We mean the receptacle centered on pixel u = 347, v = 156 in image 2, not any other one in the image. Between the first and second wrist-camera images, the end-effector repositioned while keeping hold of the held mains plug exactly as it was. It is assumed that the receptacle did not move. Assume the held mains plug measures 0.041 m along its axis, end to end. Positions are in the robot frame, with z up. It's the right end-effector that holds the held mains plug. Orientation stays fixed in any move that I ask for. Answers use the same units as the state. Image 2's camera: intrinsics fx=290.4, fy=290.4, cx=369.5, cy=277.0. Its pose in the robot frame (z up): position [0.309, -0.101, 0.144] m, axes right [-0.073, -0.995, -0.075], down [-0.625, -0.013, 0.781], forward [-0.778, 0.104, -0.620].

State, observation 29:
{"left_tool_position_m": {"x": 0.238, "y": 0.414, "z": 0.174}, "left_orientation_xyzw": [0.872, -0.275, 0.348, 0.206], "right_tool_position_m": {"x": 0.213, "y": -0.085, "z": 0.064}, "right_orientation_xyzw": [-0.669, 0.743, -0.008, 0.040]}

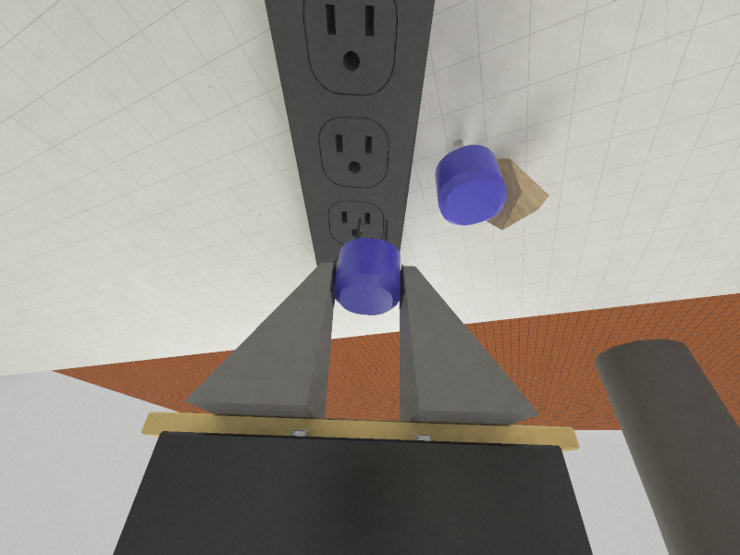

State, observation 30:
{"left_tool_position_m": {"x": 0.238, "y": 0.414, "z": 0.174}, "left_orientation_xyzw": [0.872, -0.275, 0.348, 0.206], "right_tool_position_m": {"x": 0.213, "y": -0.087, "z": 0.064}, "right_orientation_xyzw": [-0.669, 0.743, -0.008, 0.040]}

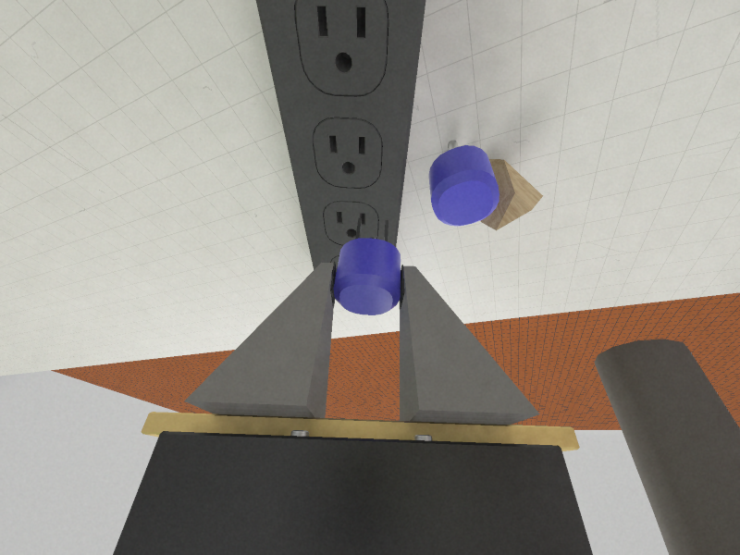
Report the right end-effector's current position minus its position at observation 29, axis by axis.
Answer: {"x": 0.000, "y": -0.002, "z": 0.000}
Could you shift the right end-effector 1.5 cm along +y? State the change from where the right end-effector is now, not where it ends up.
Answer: {"x": 0.000, "y": 0.015, "z": 0.000}
